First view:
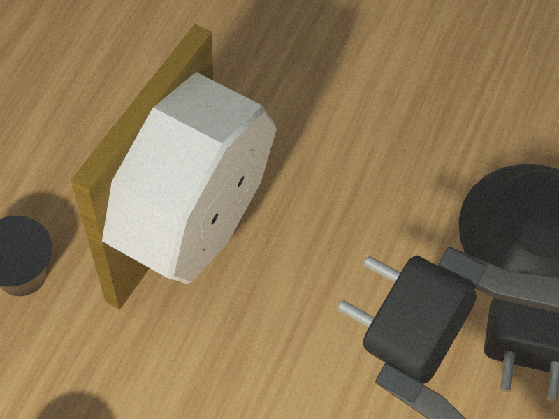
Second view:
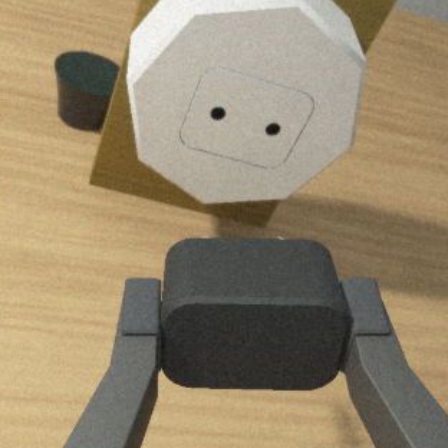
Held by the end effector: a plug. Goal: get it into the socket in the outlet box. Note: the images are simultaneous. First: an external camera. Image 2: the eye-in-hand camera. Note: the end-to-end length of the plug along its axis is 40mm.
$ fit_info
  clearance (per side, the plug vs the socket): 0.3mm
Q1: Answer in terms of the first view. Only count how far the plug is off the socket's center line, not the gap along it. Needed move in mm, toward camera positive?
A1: -2 mm

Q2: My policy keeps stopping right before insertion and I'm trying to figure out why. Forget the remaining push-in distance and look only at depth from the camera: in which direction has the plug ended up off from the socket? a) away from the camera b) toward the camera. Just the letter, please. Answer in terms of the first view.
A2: b

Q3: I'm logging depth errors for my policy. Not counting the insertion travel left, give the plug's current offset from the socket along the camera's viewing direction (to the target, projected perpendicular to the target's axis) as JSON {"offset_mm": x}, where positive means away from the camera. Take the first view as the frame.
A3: {"offset_mm": -2}

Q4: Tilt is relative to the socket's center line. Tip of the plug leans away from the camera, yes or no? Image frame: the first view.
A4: Yes

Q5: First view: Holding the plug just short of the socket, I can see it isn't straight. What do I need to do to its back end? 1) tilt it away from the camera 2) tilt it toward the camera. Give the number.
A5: 1

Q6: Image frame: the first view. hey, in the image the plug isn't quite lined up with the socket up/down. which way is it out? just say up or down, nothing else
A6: down

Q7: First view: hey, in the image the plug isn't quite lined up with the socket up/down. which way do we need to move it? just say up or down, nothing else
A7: up

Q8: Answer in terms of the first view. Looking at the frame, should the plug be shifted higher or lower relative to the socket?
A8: Higher
